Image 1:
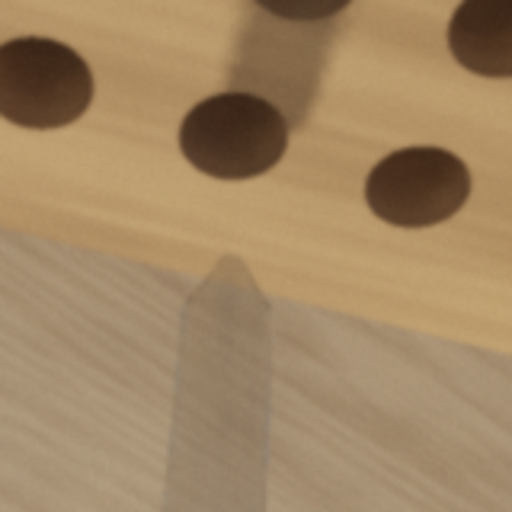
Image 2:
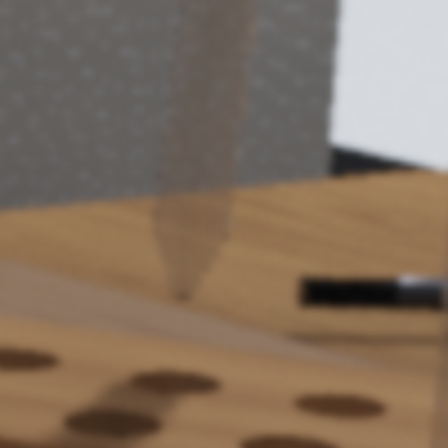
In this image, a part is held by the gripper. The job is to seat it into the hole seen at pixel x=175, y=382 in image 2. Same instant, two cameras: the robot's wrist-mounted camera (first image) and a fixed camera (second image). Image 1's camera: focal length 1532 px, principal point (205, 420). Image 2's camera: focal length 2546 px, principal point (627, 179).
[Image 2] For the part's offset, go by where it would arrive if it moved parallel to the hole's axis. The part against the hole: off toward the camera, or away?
away
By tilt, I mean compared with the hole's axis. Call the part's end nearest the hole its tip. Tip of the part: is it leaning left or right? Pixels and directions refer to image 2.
Left.
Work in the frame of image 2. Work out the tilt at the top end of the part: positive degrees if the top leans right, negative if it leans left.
+3°
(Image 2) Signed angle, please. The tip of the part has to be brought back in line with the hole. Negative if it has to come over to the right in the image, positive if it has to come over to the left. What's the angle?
-3°
